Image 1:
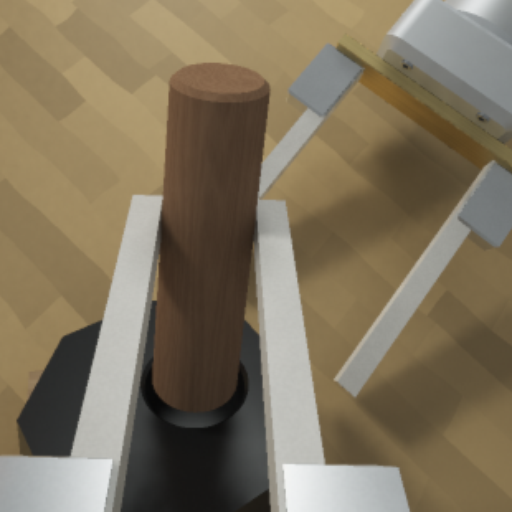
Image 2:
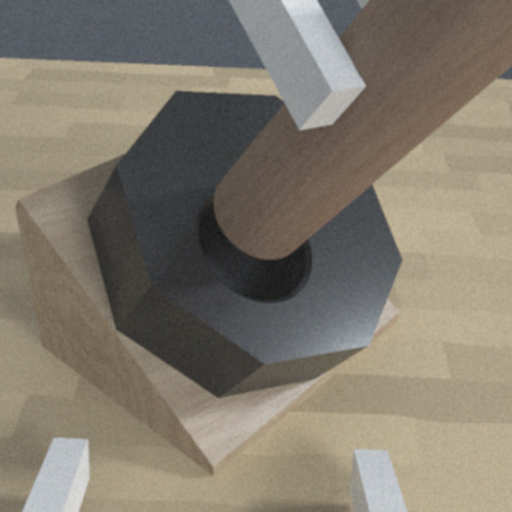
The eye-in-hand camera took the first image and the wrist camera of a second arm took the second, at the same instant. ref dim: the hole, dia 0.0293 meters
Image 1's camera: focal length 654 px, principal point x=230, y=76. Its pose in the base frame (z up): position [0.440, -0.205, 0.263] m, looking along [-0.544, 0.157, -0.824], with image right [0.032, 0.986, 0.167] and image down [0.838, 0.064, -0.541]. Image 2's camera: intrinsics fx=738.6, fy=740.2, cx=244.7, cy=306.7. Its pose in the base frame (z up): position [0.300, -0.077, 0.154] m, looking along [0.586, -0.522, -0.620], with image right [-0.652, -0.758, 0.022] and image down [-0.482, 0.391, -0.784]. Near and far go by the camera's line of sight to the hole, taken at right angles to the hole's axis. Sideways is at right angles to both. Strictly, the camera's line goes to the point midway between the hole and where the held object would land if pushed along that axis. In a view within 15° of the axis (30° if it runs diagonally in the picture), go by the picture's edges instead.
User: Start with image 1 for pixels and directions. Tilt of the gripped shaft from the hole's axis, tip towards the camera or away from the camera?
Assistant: towards
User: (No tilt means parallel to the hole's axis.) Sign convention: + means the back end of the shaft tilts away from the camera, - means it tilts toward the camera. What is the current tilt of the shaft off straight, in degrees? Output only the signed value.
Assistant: +3
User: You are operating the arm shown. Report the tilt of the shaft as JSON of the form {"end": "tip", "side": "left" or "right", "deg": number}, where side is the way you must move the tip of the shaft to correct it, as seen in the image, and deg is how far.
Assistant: {"end": "tip", "side": "right", "deg": 2}
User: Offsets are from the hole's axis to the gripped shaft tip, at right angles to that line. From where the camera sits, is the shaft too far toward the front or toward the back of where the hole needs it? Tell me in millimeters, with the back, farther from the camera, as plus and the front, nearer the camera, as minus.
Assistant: -4.9 mm
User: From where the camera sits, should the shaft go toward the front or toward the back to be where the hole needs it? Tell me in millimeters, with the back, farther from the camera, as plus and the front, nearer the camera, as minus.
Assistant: +4.9 mm
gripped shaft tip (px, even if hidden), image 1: x=194, y=381
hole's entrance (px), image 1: x=195, y=381
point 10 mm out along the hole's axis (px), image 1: x=196, y=355
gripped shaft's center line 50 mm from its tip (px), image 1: x=207, y=230
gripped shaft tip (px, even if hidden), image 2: x=257, y=216
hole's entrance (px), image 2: x=256, y=243
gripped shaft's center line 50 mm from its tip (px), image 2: x=379, y=92
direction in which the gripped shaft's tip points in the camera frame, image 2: [-0.43, 0.35, 0.83]
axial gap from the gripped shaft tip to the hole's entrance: 5.1 mm
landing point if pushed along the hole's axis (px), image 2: x=247, y=226
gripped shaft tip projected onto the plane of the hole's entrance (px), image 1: x=194, y=395
